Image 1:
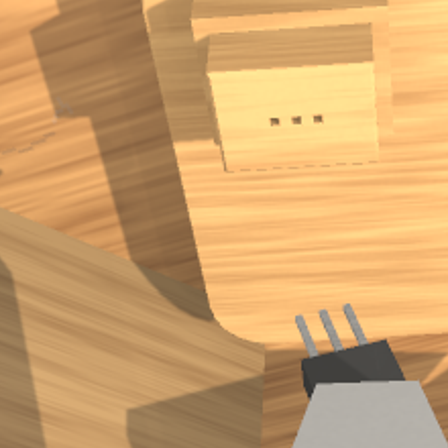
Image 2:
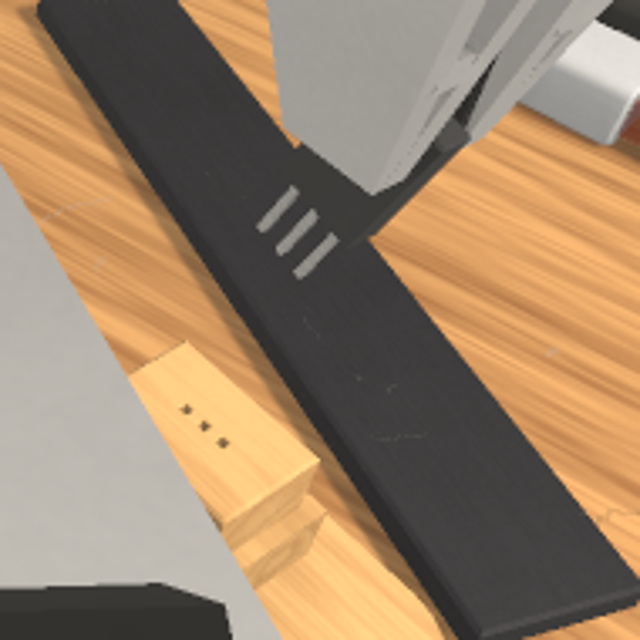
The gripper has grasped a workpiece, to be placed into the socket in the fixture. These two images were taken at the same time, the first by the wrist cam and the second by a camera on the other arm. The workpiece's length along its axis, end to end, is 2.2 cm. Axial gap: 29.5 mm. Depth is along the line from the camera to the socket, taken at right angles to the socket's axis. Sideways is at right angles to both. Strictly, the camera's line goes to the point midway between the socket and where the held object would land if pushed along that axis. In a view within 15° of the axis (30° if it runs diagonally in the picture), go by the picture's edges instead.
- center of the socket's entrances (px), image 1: (295, 121)
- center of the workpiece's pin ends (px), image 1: (322, 312)
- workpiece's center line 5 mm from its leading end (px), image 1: (336, 343)
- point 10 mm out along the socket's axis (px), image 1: (294, 175)
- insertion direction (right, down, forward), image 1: [-0.02, -0.77, 0.64]
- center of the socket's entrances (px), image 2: (204, 425)
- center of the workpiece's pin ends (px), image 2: (280, 250)
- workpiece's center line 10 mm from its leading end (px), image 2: (340, 186)
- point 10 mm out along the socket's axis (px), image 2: (225, 362)
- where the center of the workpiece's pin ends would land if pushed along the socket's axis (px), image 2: (207, 455)
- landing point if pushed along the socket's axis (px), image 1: (322, 137)
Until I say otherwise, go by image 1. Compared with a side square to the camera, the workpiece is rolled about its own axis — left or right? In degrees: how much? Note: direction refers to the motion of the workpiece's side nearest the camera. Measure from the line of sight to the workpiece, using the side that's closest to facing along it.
right, 14°
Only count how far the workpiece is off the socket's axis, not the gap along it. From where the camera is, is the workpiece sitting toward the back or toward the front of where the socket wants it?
back
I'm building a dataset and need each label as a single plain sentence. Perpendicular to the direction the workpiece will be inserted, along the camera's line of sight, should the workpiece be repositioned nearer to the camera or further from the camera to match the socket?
It should be repositioned nearer to the camera.
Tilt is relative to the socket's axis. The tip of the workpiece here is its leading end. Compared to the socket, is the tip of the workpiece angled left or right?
Left.
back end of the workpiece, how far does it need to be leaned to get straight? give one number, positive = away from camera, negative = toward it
+5°
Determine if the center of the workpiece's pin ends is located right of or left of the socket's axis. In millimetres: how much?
right, 3.1 mm
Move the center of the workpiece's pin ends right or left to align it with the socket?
left
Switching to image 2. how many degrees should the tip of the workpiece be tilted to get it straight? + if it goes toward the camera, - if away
+6°
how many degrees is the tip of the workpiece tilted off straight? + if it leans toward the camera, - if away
-6°
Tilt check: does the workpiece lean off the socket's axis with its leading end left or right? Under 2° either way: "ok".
left
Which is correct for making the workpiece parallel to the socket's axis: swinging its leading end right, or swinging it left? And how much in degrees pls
right, 15°
